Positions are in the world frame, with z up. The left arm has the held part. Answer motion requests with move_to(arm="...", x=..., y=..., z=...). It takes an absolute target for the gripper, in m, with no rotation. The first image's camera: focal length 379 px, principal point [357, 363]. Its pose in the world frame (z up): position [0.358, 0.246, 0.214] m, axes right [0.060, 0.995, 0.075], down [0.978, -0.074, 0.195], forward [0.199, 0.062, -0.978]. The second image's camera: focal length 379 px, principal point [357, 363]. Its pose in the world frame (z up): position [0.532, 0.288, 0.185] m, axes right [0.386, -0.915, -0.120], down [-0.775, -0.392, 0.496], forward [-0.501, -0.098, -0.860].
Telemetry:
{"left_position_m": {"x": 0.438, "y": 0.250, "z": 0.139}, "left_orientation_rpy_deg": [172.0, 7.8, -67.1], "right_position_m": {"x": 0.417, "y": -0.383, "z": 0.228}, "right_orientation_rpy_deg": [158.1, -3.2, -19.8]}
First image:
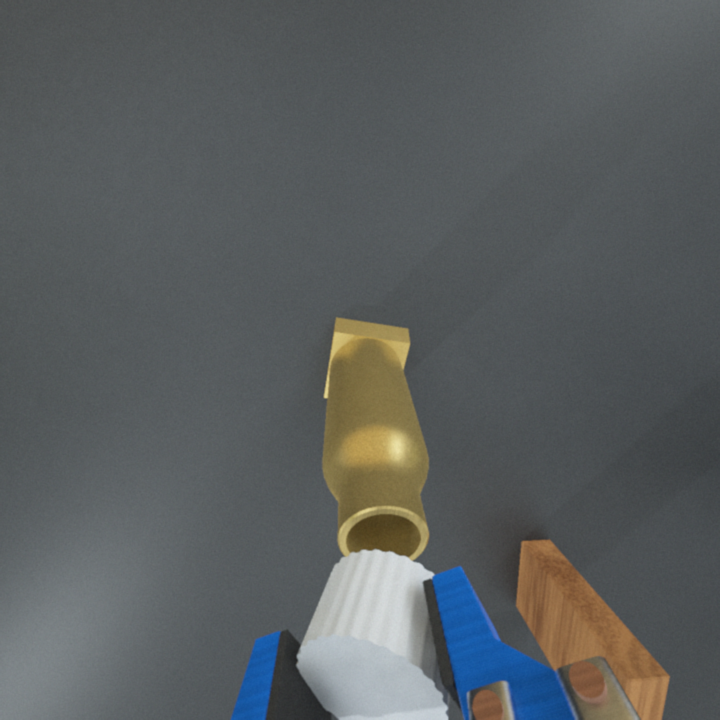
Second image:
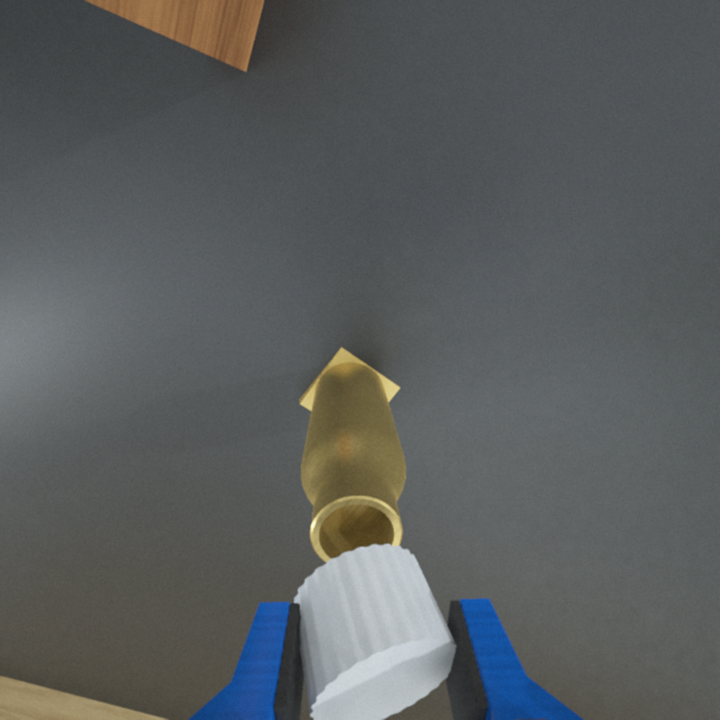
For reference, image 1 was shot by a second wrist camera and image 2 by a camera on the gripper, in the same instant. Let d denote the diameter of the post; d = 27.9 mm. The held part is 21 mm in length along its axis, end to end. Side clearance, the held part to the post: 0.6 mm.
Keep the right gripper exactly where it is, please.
move_to(arm="right", x=0.417, y=-0.383, z=0.228)
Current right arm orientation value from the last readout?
[158.1, -3.2, -19.8]
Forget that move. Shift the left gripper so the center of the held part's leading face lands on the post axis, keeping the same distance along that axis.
move_to(arm="left", x=0.438, y=0.250, z=0.139)
